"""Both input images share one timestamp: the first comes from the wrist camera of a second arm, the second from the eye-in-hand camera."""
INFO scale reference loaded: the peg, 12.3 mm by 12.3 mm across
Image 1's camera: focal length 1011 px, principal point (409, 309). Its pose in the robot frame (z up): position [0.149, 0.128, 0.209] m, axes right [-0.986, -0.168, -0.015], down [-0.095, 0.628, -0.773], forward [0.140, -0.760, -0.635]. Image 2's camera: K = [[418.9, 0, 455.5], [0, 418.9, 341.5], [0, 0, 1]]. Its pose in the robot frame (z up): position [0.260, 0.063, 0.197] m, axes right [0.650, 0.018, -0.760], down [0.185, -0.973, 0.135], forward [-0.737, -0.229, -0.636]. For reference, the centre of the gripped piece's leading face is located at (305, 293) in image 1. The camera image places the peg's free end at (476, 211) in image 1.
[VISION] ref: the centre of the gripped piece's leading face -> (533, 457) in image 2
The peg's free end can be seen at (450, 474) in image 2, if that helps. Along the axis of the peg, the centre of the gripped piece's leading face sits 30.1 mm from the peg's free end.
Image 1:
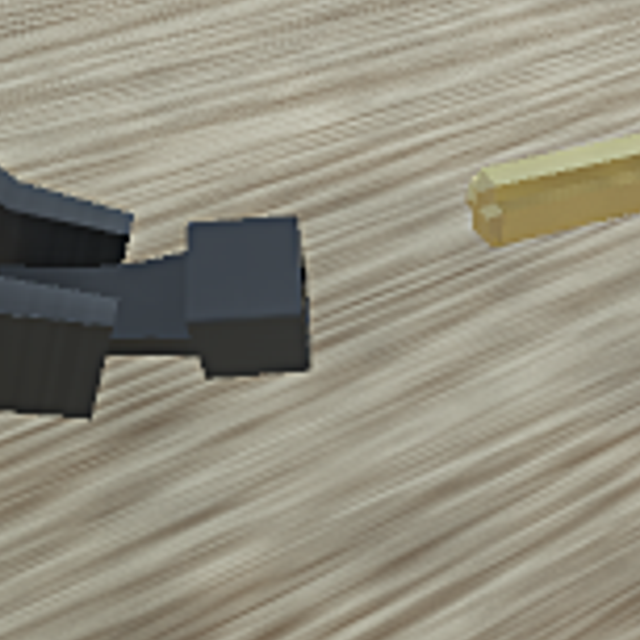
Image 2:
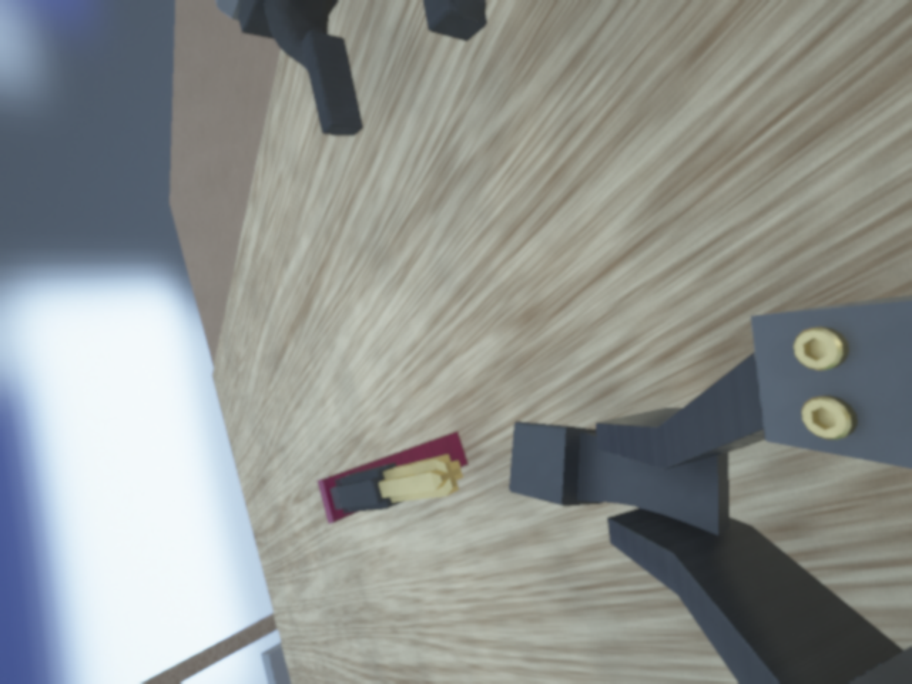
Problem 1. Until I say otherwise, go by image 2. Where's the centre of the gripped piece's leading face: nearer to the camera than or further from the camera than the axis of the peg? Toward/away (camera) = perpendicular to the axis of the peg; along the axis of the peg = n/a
Further

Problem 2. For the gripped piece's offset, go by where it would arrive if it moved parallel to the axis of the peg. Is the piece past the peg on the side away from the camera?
Yes

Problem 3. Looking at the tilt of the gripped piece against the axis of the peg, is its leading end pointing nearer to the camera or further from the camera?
Nearer

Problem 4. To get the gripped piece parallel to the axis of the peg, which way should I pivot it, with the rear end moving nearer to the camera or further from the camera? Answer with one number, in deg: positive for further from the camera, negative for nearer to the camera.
-4

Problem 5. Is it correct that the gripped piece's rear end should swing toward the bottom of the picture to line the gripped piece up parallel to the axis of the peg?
No

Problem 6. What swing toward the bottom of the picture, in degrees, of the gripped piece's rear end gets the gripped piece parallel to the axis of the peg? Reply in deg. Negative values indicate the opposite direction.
-15

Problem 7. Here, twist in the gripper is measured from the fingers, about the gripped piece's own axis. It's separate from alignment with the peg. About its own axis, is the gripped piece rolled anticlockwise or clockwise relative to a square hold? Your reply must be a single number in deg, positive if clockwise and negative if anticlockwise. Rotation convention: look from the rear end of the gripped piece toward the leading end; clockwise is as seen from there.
17

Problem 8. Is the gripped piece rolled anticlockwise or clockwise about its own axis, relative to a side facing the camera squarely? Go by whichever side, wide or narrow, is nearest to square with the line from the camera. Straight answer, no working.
Anticlockwise

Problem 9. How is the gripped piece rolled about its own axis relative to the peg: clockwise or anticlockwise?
Clockwise

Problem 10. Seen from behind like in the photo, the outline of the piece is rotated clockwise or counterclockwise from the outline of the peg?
clockwise
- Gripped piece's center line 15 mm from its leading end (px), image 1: (213, 301)
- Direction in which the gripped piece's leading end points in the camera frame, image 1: [1.00, -0.08, 0.05]
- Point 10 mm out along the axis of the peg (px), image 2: (468, 471)
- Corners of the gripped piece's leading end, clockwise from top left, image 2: (513, 420), (555, 425), (551, 491), (507, 492)
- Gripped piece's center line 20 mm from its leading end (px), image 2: (593, 467)
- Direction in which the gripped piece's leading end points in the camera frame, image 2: [-0.65, 0.08, 0.76]
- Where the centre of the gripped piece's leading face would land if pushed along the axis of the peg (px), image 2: (472, 468)
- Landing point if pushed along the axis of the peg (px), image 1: (472, 252)
